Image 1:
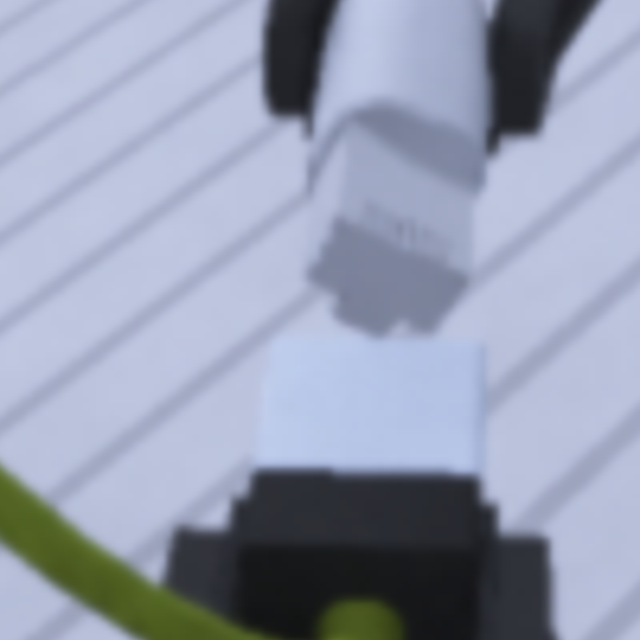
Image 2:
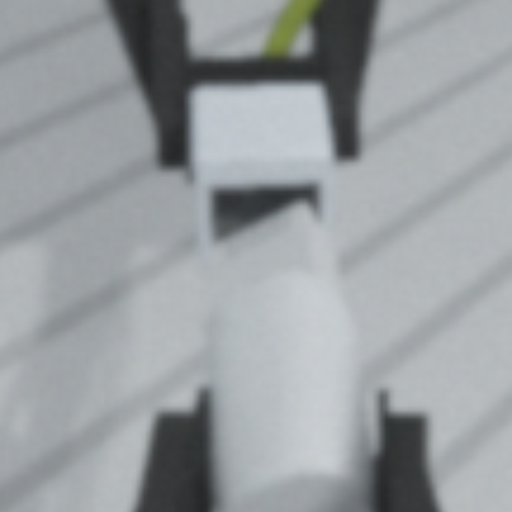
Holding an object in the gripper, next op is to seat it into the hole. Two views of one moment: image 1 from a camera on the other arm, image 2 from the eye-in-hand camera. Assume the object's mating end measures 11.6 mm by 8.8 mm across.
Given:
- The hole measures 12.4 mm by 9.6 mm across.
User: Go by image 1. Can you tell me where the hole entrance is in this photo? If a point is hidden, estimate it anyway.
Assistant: [380, 419]

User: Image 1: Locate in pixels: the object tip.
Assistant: [386, 279]

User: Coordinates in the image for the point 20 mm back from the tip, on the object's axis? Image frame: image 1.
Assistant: [398, 149]

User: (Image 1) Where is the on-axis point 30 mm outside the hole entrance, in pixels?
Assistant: [399, 209]

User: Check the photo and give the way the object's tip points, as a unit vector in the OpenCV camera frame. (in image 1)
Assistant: [-0.02, 0.68, -0.74]

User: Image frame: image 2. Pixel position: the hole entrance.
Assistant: [265, 213]

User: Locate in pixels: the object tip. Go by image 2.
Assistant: [271, 245]

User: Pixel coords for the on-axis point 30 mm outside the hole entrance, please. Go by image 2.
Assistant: [280, 372]

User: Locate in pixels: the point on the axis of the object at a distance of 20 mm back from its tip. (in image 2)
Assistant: [282, 358]

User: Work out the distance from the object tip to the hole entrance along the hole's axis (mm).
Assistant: 12.9

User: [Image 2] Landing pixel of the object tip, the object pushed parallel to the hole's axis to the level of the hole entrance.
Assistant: [265, 182]

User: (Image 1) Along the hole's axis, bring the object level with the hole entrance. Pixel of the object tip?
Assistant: [377, 375]

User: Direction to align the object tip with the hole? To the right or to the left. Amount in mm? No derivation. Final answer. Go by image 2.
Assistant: 0.3 mm left

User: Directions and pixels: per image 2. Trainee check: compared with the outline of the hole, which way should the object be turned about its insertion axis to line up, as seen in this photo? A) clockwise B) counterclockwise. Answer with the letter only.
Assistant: A

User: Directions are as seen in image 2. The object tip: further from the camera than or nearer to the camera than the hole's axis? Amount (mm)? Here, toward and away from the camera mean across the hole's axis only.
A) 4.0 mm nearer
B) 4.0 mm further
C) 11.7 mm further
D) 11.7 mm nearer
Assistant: A

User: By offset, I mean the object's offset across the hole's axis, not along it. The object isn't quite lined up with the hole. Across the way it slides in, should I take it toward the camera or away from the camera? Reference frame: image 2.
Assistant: away

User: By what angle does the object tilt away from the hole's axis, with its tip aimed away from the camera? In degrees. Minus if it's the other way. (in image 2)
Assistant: 0
